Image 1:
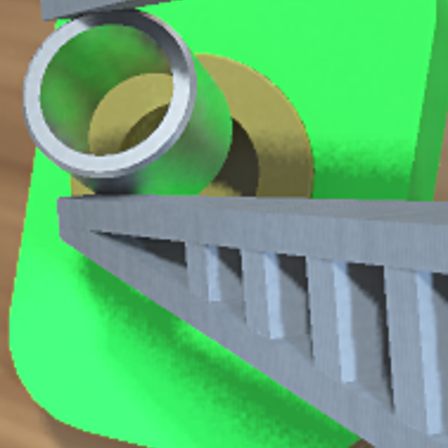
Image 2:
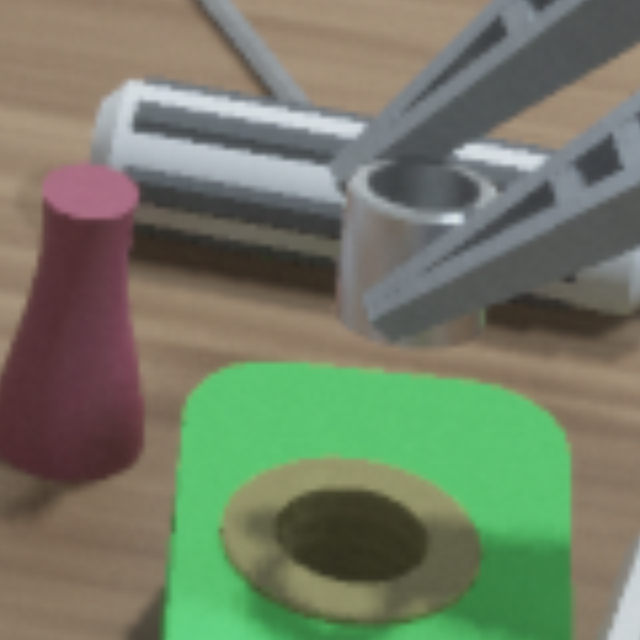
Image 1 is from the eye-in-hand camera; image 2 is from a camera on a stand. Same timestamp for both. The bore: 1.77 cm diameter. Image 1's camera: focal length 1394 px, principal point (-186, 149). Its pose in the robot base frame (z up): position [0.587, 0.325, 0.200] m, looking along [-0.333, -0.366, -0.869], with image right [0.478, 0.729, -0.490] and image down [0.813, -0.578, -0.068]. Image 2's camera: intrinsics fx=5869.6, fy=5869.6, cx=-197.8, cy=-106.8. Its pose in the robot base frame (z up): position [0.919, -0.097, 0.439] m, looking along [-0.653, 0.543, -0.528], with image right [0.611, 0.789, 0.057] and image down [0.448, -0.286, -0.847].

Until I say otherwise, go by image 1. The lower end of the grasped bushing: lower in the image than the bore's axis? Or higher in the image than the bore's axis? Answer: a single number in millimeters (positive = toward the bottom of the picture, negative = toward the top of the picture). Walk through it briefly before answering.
Leading end at (149, 132), bore at (185, 172)
Gap along the axis ≈ 28.8 mm
Pushed straight in, it lands at (216, 151)
Its miss has a component of 20.4 px toward the top of the picture
Scale that way ≈ 8.19 px/mm
Offset = 20.4 / 8.19 = 2.5 mm
Answer: -2.5
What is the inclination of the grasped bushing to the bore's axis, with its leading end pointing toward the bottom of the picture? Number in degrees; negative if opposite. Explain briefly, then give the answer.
Leading end at (149, 132)
10 mm back along its center line: (122, 106)
If it were straight, that would be at (120, 124)
The difference has a component of 17.9 px toward the top of the picture
At about 10.25 px/mm, that's 17.9 / 10.25 = 1.7 mm
Its rear end leans asin(1.7 / 10) = 10° that way, so its leading end points toward the bottom of the picture
Answer: 10
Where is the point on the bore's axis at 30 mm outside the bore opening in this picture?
(110, 157)
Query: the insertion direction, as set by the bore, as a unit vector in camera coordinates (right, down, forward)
[0.49, 0.07, 0.87]
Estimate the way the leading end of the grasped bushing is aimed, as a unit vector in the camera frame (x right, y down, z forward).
[0.46, 0.24, 0.85]
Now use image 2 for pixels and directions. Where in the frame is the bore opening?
(351, 534)
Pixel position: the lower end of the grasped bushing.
(409, 316)
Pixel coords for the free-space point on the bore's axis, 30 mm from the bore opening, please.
(380, 321)
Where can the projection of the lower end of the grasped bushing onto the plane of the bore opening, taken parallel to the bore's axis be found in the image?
(381, 521)
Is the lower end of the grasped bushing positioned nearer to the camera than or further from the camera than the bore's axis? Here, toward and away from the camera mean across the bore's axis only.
Further
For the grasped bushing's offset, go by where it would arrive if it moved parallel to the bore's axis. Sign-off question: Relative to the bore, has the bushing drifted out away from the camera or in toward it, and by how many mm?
Out away from the camera, 3.3 mm
